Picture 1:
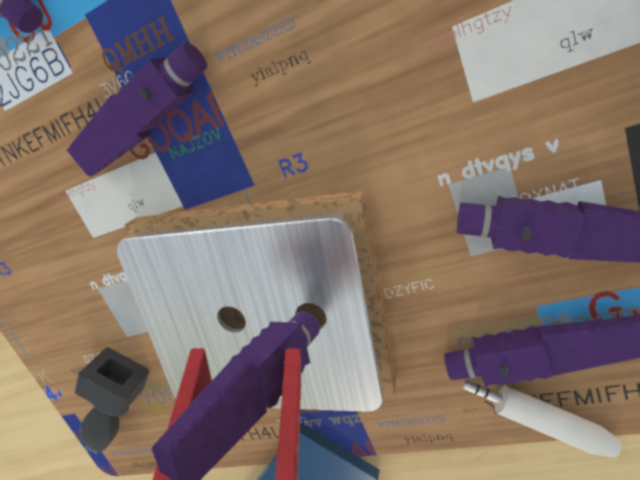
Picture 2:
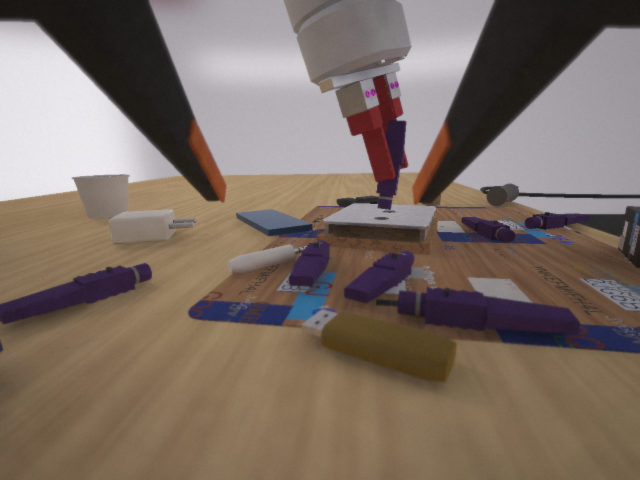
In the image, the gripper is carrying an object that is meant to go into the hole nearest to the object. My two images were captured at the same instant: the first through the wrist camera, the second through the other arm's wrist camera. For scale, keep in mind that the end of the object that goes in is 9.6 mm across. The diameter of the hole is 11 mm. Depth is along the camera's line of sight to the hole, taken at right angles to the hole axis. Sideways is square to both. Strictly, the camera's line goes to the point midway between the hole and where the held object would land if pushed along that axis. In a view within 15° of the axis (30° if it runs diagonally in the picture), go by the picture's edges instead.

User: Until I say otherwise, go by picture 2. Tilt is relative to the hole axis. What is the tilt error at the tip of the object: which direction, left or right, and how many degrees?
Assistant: Left, 7°
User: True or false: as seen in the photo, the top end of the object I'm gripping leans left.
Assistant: False
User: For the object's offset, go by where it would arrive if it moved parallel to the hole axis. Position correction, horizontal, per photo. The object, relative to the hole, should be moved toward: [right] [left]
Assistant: Left
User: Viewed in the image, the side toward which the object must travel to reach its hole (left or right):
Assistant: Left
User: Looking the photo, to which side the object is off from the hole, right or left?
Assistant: Right
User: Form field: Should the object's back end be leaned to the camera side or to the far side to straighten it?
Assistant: The back end should be leaned 9° to the camera side.
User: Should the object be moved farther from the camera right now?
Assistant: Yes
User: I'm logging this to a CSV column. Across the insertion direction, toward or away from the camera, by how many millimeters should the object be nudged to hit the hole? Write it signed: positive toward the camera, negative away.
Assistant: -1
